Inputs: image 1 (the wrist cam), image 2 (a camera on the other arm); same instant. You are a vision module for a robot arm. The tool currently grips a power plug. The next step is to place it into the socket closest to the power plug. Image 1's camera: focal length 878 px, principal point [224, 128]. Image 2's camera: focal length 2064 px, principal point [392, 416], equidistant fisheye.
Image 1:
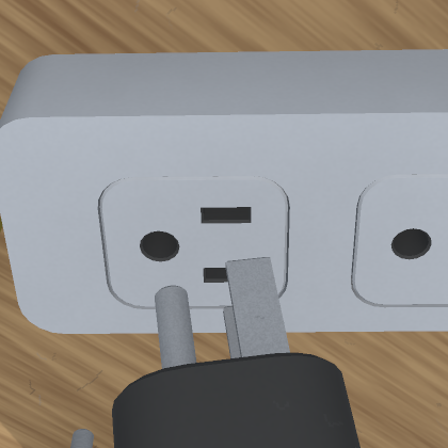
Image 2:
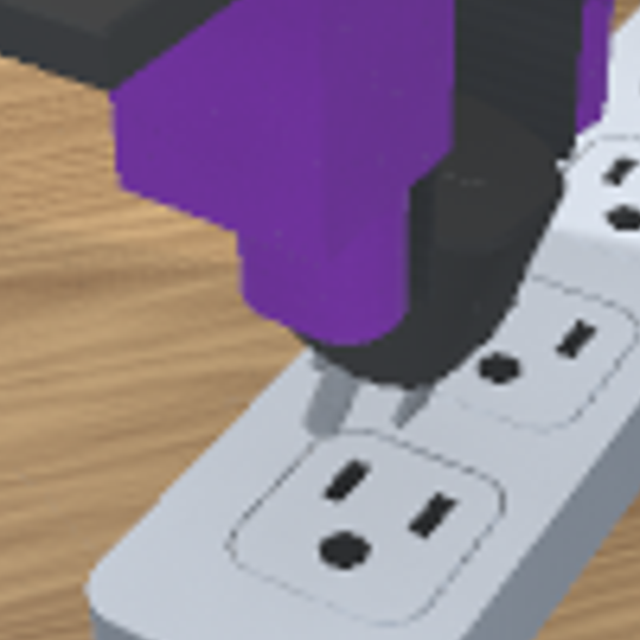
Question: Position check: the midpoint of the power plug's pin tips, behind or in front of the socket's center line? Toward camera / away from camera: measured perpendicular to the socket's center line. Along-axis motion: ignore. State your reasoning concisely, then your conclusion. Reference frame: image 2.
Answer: Image 2: tip at [345, 406], socket at [368, 522]
Image 1: tip at [210, 287], socket at [195, 246]
Let g be the gap along the axis, d the offset away from image 2's camera, and s the offset to the right in image 2
s ≈ -2.7 mm
In image 2 it looks 14.3 mm out along the axis: 0.72 g + 0.7 d + 0.01 s = 14.3
In image 1 it looks 5.9 mm out along the axis: 0.65 g - 0.45 d + 0.62 s = 5.9
Solving: g = 15.1 mm, d = 5.0 mm
Answer: behind
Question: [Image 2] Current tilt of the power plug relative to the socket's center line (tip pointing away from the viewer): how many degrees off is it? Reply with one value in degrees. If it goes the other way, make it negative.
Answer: 1
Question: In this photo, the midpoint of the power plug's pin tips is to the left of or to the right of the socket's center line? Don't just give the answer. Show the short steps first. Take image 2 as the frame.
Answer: Tip at [345, 406], socket at [368, 522]
Gap along the axis ≈ 15.1 mm
Pushed straight in, it lands at [347, 494]
Its miss has a component of 21.1 px to the left
Scale that way ≈ 7.84 px/mm
Offset = 21.1 / 7.84 = 2.7 mm
Answer: left
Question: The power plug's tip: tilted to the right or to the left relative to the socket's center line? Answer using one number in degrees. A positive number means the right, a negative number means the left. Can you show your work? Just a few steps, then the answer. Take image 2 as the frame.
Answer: Tip at [345, 406]
30 mm back along its center line: [426, 222]
If it were straight, that would be at [343, 208]
The difference has a component of 83.0 px to the right
At about 8.74 px/mm, that's 83.0 / 8.74 = 9.5 mm
Its back end leans asin(9.5 / 30) = 18° that way, so its tip points to the left
Answer: -18
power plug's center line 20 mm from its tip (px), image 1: [231, 419]
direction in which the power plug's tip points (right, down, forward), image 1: [-0.14, -0.75, 0.65]
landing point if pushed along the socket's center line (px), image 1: [212, 222]
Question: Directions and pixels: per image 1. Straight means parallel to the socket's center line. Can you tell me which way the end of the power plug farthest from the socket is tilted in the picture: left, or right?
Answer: Right
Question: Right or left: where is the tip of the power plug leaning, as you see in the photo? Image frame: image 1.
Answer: left
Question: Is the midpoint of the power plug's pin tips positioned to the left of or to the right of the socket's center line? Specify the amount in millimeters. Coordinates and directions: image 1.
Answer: right, 2.6 mm
